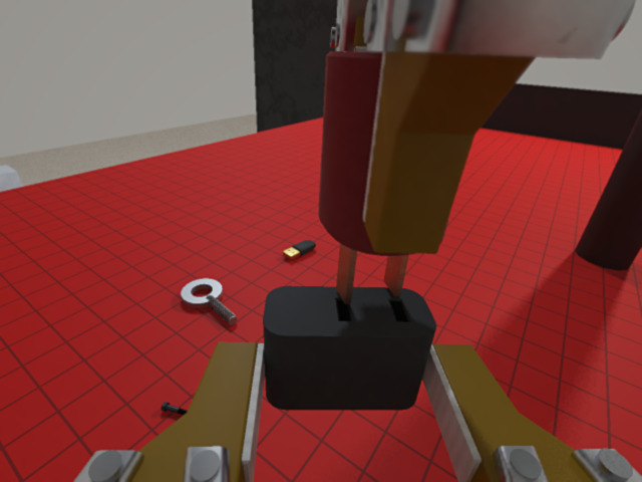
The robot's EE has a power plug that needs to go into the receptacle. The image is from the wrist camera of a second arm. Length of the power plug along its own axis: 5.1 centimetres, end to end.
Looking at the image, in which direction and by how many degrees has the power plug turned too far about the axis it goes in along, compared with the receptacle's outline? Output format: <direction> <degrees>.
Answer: counterclockwise 14
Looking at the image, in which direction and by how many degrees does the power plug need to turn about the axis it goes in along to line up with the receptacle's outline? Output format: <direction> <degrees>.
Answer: clockwise 14
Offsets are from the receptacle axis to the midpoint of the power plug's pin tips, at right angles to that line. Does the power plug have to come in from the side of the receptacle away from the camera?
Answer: Yes
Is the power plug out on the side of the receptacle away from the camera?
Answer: Yes
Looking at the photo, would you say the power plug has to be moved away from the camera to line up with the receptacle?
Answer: No
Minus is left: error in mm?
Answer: -1.4 mm
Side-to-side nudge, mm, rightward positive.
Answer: 1.4 mm
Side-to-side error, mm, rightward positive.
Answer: -1.4 mm
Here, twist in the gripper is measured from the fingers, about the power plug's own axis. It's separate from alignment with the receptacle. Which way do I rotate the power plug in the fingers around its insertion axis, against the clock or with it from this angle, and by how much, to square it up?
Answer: With the clock, 14°
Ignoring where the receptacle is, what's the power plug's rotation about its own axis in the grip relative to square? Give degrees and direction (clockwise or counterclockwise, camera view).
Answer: 14° counterclockwise
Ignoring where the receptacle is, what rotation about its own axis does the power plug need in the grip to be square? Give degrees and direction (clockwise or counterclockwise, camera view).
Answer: 14° clockwise
